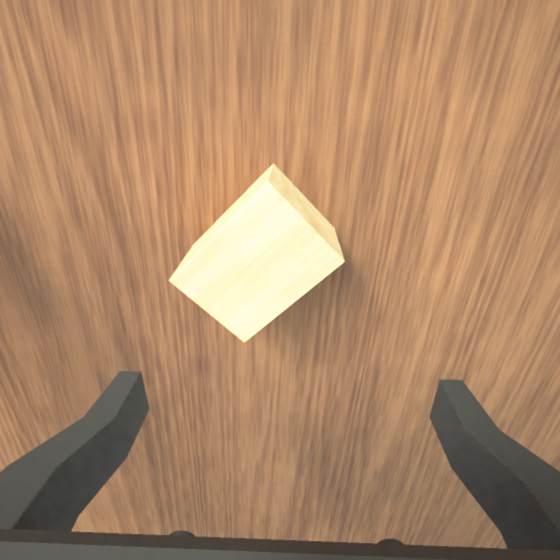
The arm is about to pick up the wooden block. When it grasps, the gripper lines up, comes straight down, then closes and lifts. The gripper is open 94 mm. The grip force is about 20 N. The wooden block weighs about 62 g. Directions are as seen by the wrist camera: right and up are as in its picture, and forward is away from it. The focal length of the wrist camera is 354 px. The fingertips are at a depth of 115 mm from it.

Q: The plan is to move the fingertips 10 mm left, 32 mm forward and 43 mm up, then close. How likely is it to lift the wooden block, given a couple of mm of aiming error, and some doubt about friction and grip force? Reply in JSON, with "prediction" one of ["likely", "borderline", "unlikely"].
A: {"prediction": "likely"}

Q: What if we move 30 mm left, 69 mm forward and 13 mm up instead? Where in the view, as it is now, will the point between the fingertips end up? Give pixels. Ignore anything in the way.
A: (227, 326)

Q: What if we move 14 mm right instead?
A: (330, 395)

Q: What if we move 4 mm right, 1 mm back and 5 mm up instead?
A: (300, 380)
